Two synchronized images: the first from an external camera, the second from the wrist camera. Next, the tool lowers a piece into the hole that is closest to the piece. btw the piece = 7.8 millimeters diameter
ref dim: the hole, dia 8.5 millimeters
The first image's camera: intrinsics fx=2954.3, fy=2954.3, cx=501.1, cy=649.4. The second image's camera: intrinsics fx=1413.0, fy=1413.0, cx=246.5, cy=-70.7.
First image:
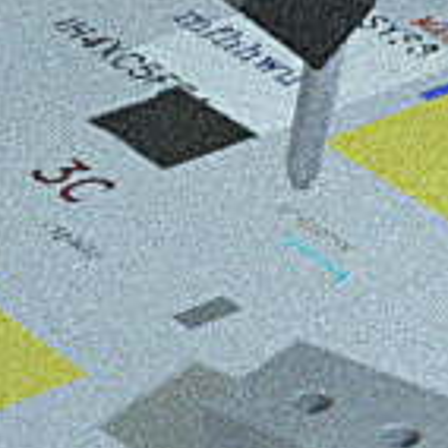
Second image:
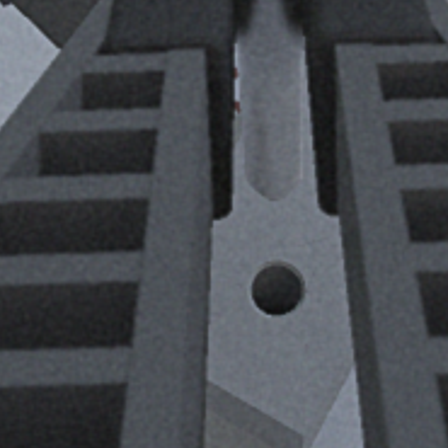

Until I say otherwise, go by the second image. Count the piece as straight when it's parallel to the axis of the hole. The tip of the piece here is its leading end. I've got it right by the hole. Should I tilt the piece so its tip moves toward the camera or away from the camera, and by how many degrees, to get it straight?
Tip away from the camera, 12°
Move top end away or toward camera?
toward
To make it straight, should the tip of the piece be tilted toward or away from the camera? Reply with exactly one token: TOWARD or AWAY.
AWAY
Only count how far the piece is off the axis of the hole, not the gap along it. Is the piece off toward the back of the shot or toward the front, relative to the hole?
Toward the front
